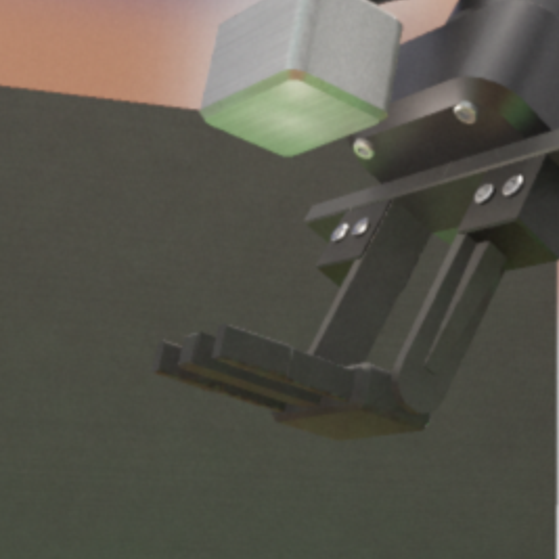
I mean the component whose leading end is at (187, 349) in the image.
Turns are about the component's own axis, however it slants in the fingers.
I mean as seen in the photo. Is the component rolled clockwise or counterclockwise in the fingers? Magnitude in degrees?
Counterclockwise, 2.5°
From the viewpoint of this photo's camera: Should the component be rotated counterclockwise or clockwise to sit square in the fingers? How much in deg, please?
Clockwise, 2.5°
